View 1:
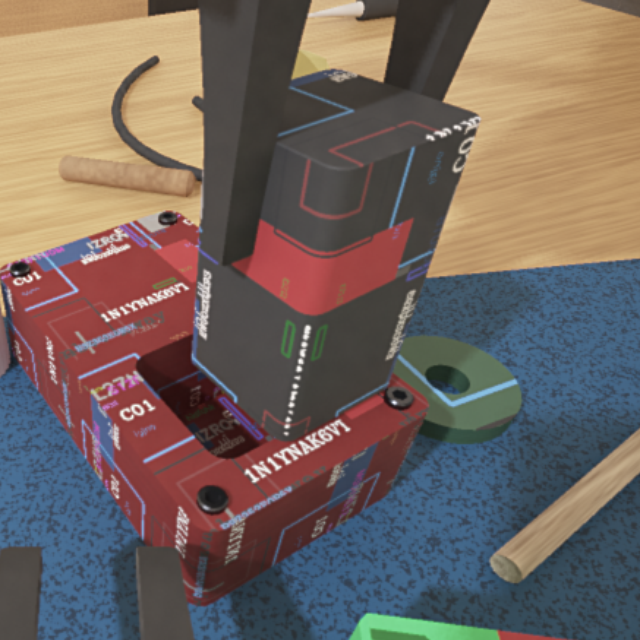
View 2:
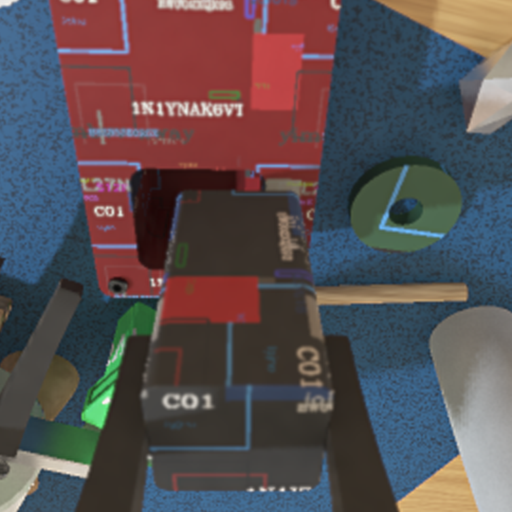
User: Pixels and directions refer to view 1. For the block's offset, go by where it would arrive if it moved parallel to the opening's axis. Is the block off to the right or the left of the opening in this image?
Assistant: The right

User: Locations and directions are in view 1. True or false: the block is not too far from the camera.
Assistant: False
